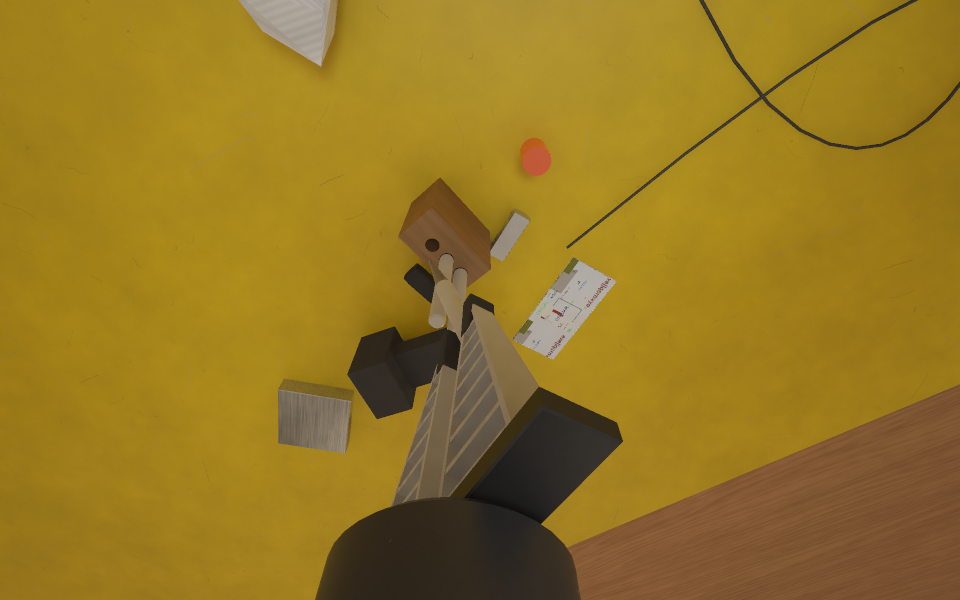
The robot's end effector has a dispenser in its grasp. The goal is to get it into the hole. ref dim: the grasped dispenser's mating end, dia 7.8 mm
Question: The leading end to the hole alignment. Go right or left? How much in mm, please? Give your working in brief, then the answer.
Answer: Leading end at (429, 259), hole at (432, 245)
Gap along the axis ≈ 22.1 mm
Pushed straight in, it lands at (432, 245)
Its miss has a component of 0.5 px right
Scale that way ≈ 1.56 px/mm
Offset = 0.5 / 1.56 = 0.3 mm
So: Left, 0.3 mm

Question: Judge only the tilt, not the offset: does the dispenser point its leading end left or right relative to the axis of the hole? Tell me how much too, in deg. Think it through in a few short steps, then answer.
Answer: Leading end at (429, 259)
50 mm back along its center line: (442, 284)
If it were straight, that would be at (420, 301)
The difference has a component of 18.4 px right
At about 1.94 px/mm, that's 18.4 / 1.94 = 9.5 mm
Its rear end leans asin(9.5 / 50) = 11° that way, so its leading end points left
So: Left, 11 degrees

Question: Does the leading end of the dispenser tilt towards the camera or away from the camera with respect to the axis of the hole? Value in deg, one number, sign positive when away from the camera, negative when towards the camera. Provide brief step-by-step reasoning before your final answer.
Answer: Leading end at (429, 259)
50 mm back along its center line: (442, 284)
If it were straight, that would be at (420, 301)
The difference has a component of 18.7 px towards the camera
At about 1.67 px/mm, that's 18.7 / 1.67 = 11.2 mm
Its rear end leans asin(11.2 / 50) = 13° that way, so its leading end points away from the camera
So: 13
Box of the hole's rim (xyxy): [425, 238, 439, 251]
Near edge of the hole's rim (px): (433, 238)
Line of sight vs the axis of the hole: 24 degrees
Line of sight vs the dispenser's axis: 17 degrees
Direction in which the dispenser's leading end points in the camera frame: [-0.23, -0.34, 0.91]
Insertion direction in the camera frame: [0.01, -0.51, 0.86]
